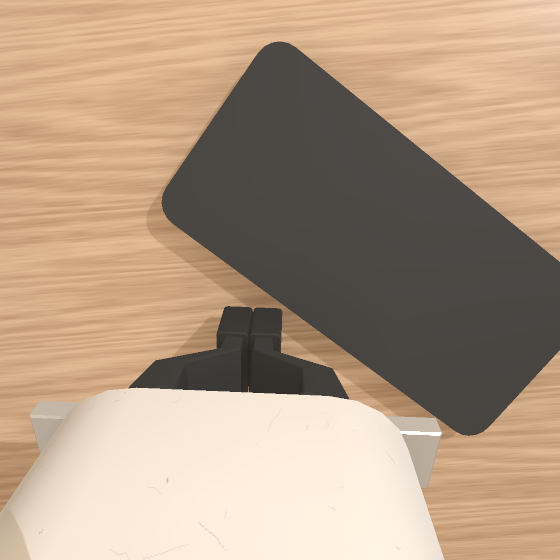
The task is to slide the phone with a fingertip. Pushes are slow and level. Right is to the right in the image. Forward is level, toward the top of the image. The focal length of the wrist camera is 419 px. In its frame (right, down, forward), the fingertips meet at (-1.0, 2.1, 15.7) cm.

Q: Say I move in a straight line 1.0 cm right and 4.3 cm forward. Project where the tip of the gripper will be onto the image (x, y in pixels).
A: (280, 220)

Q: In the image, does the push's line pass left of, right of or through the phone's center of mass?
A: Left of it

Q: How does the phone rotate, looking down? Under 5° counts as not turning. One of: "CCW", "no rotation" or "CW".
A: CW
